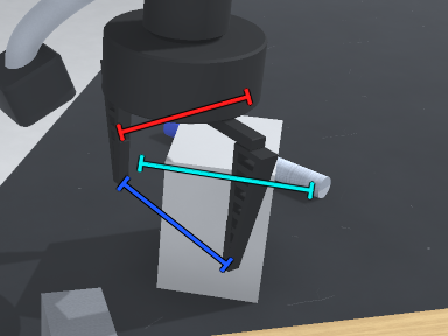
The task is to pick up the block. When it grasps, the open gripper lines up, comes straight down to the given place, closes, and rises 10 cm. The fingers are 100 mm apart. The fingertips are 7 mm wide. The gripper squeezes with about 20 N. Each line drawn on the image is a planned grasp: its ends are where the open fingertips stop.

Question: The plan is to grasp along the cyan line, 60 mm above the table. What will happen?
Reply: It's held firmly, and lifts cleanly.
